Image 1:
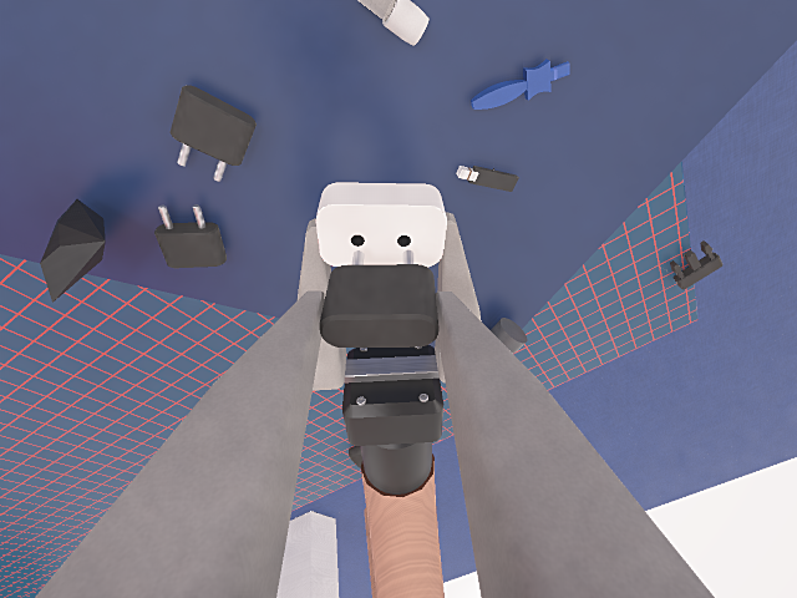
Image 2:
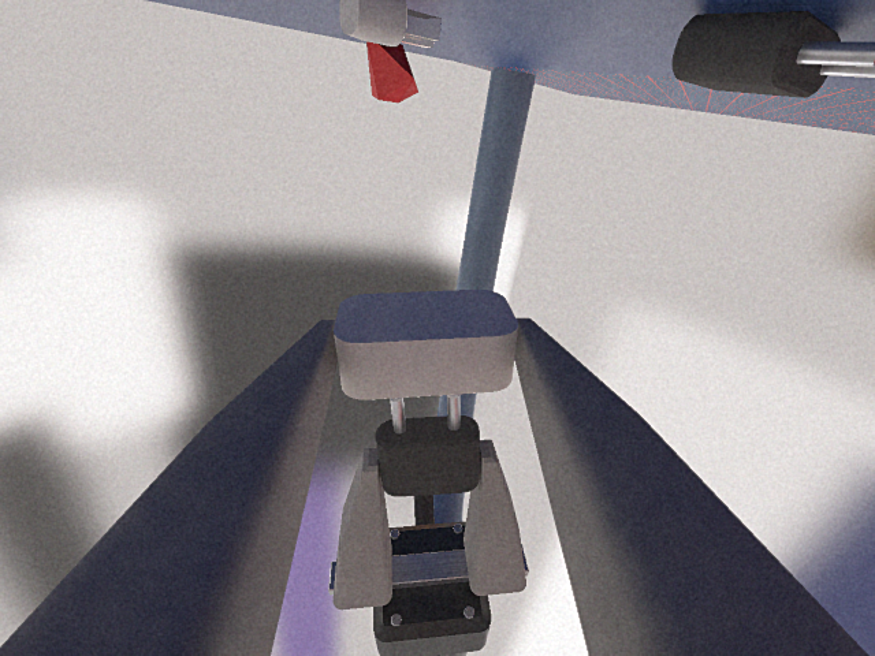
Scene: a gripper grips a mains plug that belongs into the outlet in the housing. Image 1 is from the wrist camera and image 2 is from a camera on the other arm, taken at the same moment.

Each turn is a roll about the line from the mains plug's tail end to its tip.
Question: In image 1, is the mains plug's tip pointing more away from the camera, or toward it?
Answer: Away

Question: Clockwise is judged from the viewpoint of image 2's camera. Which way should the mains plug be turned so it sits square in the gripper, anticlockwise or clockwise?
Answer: Anticlockwise
